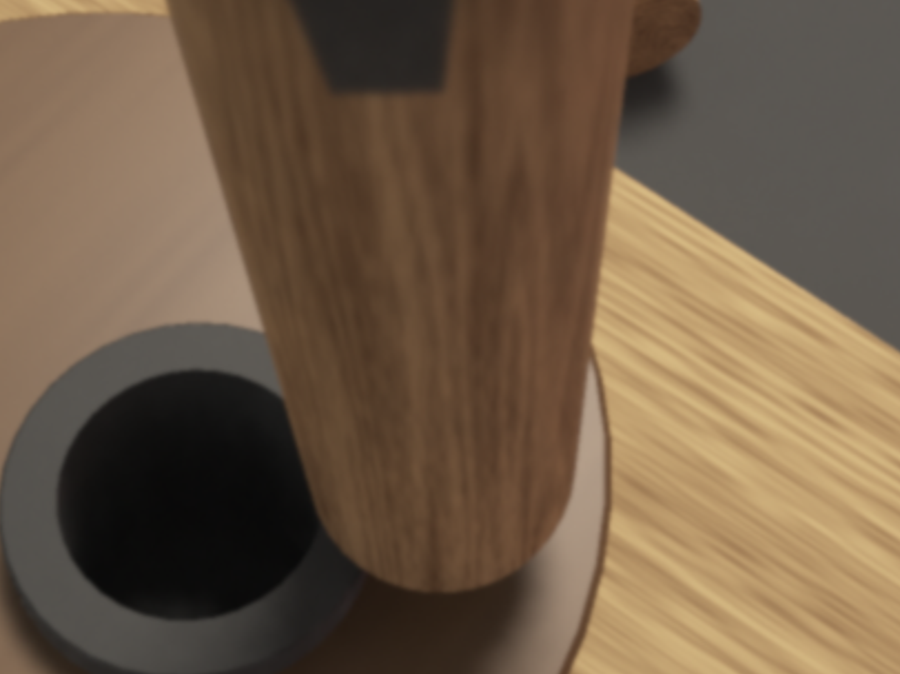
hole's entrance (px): [192, 490]
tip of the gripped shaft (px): [442, 460]
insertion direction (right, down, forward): [-0.11, 0.52, 0.84]
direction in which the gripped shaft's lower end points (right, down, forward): [-0.01, 0.48, 0.88]
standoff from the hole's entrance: 7 mm
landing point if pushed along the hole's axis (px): [437, 485]
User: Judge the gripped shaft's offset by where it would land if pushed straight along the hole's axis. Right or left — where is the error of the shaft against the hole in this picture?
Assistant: Right
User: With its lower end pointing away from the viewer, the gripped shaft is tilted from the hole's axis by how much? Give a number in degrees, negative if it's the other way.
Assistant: 3
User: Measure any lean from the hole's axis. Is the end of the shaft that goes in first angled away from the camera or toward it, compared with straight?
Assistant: away
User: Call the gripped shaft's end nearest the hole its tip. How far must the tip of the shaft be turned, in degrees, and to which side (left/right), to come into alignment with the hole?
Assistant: 6 degrees, left
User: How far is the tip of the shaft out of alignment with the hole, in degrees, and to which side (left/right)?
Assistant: 6 degrees, right
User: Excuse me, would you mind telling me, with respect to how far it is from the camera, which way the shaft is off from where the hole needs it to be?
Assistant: Too far from the camera
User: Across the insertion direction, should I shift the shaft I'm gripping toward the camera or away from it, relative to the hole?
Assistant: I should shift it toward the camera.
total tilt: 7°
